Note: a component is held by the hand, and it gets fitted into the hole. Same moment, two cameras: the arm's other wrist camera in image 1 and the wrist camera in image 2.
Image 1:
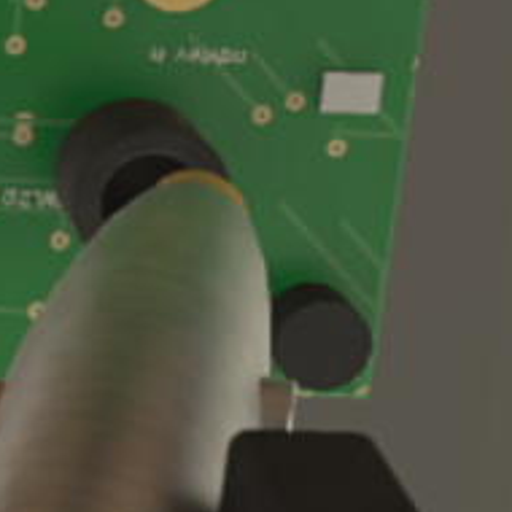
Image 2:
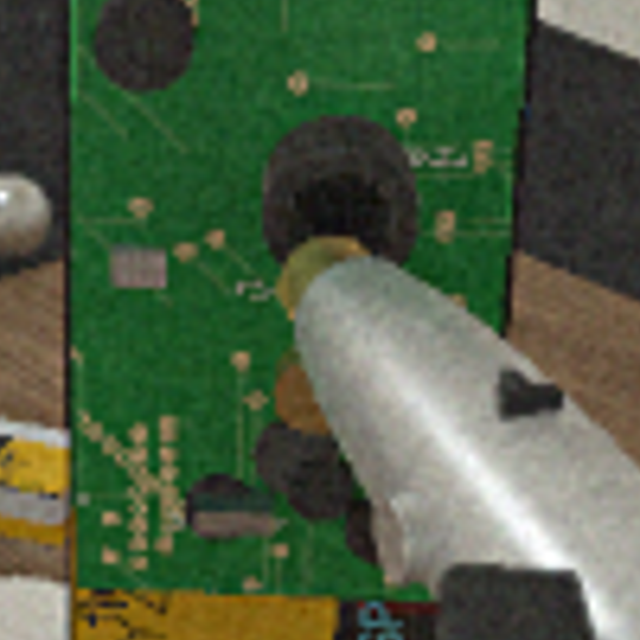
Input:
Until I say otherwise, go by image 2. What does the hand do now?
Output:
Swing the component's tail end 20 deg left, pivoting on its tip. Shift the component 0.0014 m right and 0.0015 m to the near side. Then guide it straight in.
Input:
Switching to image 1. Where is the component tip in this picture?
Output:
(196, 217)
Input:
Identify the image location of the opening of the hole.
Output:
(153, 203)
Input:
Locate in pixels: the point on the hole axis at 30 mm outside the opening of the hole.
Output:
(267, 368)
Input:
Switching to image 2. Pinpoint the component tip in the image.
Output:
(323, 278)
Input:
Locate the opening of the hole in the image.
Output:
(340, 223)
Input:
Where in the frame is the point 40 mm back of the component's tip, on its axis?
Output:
(567, 571)
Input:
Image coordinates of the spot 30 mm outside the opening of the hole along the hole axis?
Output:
(346, 412)
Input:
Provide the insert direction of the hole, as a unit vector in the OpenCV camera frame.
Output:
[0.03, -0.39, 0.92]
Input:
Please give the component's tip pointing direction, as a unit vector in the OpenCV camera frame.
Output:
[-0.32, -0.39, 0.86]
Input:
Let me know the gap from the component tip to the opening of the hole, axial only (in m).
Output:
0.0070 m
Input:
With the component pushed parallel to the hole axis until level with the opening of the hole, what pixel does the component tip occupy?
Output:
(322, 240)
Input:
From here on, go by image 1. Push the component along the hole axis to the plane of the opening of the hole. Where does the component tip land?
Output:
(172, 185)
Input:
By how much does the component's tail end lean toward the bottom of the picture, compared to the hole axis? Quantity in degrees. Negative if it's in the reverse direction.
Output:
-1
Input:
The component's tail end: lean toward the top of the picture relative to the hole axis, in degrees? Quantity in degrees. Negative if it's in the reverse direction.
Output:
+1
